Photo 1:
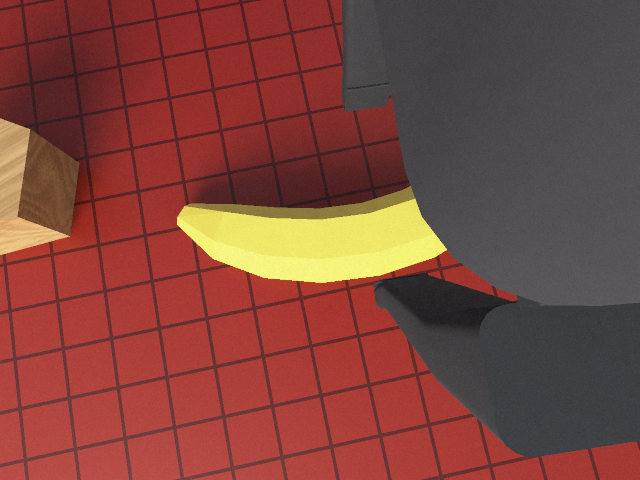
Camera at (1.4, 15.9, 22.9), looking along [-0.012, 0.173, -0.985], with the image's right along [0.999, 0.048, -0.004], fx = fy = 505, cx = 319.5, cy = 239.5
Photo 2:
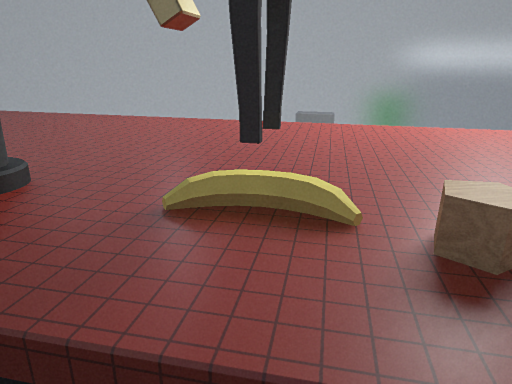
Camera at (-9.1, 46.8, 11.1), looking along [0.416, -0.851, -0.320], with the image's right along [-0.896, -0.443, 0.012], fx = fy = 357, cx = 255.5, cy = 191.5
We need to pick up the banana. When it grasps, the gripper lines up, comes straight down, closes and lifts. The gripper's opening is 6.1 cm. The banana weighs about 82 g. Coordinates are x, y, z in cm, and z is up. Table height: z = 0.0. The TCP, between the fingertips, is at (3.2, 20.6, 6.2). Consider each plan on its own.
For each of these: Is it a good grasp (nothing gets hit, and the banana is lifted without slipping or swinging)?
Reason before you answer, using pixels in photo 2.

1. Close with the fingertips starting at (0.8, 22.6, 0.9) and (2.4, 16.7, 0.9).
Open fingertips: (276, 208) and (285, 185)
Their height above the table: 0.9 cm
Way in: clear.
The fingers overlap it by 1.9 cm from their tips.
Width at the pads: 3.4 cm
Once gripped, the pads press on it about 10° from head-on.
Weight: about 82 g
Center of mass: (261, 192), 2.0 cm horizontally from the middle of where it's gripped
The pads can hold that.
Answer: Yes.

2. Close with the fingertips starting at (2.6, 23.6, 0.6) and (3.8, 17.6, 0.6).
Open fingertips: (251, 212) and (269, 188)
Their height above the table: 0.6 cm
Way in: clear.
The fingers overlap it by 2.2 cm from their tips.
Width at the pads: 3.3 cm
Once gripped, the pads press on it about 5° from head-on.
Weight: about 82 g
Center of mass: (261, 192), 0.7 cm horizontally from the middle of where it's gripped
The pads can hold that.
Answer: Yes.

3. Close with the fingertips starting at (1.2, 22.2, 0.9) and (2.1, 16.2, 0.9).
Open fingertips: (274, 206) and (290, 184)
Their height above the table: 0.9 cm
Way in: clear.
The fingers overlap it by 1.9 cm from their tips.
Width at the pads: 3.3 cm
Once gripped, the pads press on it head-on.
Weight: about 82 g
Center of mass: (261, 192), 2.0 cm horizontally from the middle of where it's gripped
The pads can hold that.
Answer: Yes.
